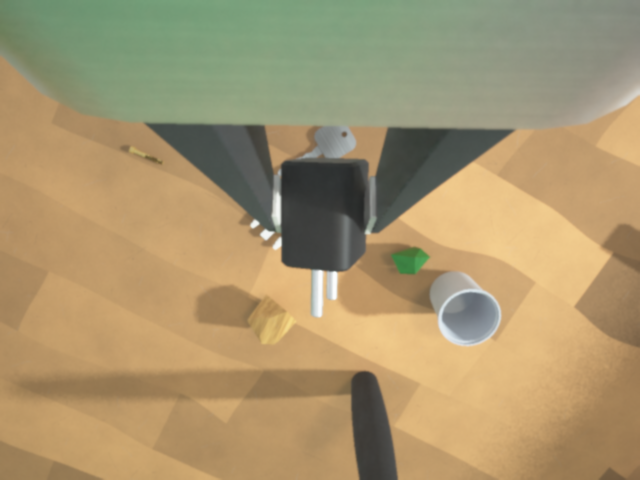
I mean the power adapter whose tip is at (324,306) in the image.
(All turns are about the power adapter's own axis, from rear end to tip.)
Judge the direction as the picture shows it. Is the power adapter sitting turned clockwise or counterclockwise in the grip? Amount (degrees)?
Clockwise, 17.8 degrees
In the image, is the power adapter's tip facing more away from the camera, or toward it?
Away
